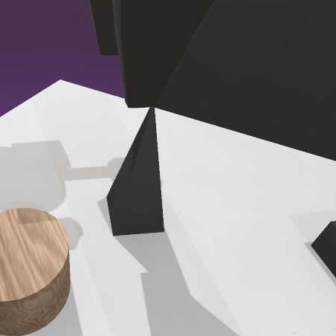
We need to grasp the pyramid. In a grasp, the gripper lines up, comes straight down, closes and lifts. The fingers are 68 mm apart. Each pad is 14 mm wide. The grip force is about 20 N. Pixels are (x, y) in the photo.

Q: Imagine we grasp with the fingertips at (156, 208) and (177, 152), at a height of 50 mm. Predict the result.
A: It slips out as the fingers close.
